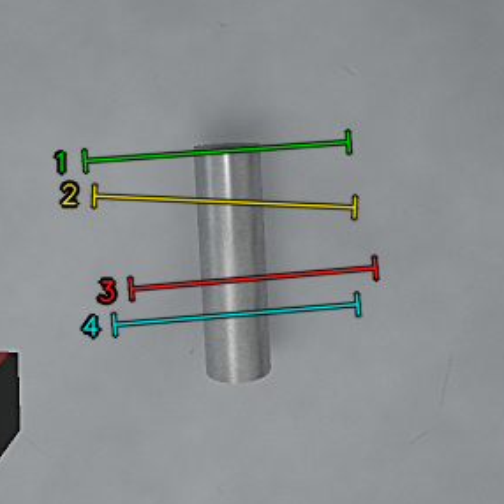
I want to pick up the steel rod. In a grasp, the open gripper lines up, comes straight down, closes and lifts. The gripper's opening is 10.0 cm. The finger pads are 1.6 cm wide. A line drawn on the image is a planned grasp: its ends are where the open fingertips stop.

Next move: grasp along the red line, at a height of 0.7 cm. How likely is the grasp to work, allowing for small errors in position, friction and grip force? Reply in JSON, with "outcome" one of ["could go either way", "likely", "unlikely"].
{"outcome": "likely"}
